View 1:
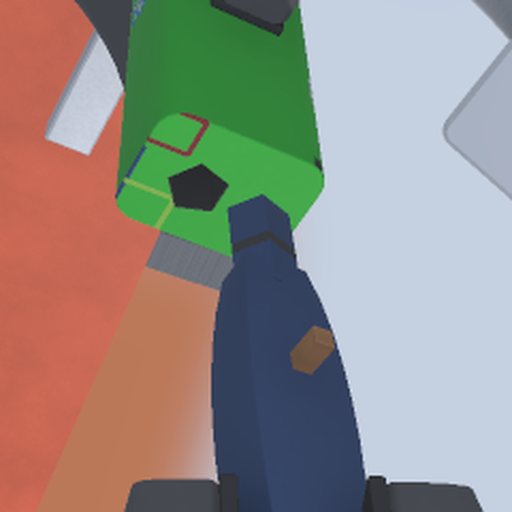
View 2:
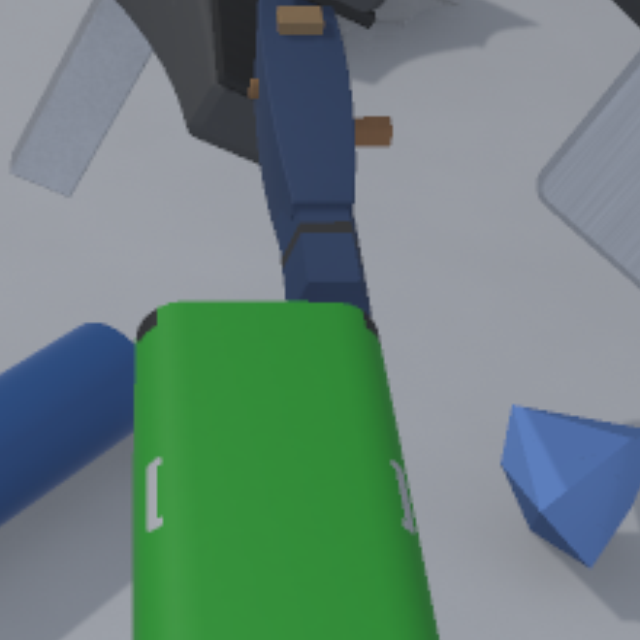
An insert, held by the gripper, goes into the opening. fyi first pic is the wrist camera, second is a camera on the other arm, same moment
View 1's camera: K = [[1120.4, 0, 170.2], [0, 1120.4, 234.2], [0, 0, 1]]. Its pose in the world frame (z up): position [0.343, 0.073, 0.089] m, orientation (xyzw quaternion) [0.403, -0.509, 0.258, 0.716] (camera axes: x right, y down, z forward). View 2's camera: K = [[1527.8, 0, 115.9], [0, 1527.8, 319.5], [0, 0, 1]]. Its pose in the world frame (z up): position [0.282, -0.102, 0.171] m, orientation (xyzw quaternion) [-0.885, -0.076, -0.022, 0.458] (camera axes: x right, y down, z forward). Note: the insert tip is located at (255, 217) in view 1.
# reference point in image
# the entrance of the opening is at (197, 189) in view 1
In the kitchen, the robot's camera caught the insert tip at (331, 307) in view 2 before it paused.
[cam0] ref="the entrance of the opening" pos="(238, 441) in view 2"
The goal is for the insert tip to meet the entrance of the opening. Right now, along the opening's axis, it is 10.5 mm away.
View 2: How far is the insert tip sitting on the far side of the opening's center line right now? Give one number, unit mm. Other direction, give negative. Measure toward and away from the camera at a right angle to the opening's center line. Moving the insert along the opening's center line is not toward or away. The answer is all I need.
-1.5
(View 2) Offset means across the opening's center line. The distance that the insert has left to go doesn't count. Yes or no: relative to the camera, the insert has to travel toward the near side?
No
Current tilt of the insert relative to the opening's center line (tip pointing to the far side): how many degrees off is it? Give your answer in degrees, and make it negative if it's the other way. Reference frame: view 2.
+3
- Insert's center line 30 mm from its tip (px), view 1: (292, 490)
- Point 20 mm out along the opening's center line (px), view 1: (197, 328)
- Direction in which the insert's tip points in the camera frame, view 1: [-0.03, -0.67, 0.74]
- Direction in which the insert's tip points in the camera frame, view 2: [0.00, 0.68, -0.73]
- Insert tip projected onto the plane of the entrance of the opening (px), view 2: (348, 412)
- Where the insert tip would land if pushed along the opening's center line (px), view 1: (251, 150)
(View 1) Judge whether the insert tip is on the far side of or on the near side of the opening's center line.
Near side
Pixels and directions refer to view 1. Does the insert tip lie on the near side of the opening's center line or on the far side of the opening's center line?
Near side
